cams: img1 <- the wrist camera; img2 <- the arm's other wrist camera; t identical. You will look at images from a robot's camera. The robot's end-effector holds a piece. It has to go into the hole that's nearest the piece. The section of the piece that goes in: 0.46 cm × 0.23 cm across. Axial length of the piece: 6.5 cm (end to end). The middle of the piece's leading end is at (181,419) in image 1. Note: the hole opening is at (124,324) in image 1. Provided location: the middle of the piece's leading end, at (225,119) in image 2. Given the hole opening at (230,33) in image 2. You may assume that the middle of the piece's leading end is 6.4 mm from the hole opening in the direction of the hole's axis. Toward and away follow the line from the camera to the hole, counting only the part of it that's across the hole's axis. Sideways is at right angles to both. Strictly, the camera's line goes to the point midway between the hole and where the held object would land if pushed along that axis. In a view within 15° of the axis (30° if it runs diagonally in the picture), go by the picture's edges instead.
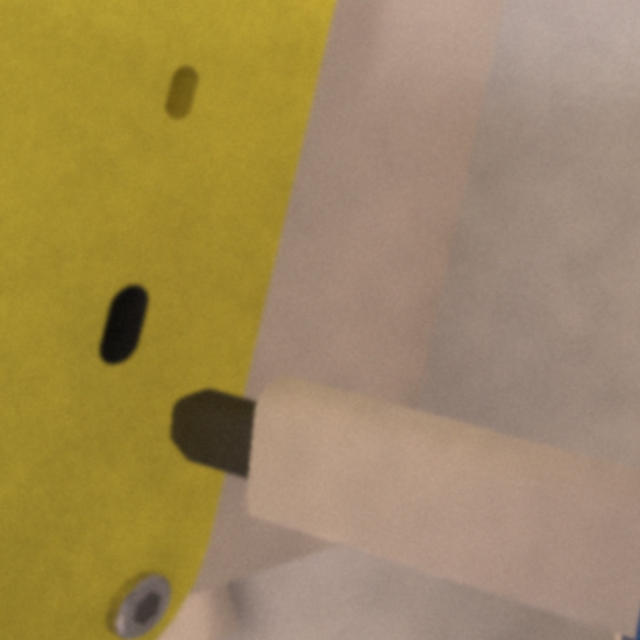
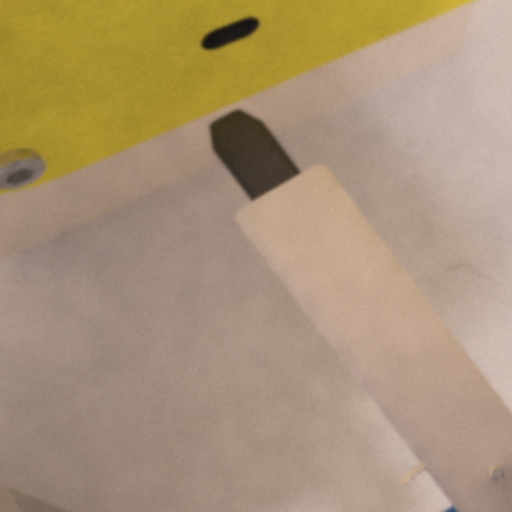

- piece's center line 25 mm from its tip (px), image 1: (521,518)
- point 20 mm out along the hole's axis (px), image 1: (381,391)
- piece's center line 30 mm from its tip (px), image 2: (449,414)
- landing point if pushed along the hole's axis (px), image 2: (176,53)
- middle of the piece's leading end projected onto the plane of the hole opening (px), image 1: (103,396)
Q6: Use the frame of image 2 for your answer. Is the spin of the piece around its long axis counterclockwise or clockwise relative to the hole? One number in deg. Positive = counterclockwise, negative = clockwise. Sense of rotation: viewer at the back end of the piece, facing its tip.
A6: 9
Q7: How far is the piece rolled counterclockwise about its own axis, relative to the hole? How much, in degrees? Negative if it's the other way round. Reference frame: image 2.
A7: 9
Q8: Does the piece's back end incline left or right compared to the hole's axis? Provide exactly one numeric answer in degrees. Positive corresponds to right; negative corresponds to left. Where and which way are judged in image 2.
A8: 1
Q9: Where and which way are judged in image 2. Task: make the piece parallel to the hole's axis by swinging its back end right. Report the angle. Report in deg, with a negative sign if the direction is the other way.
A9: -1
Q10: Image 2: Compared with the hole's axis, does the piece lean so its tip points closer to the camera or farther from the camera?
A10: farther
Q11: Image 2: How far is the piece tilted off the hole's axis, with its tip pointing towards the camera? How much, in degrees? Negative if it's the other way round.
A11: -2
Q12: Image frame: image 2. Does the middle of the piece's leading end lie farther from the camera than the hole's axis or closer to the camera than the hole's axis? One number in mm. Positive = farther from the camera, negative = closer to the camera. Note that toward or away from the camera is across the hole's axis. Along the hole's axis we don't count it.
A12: -1
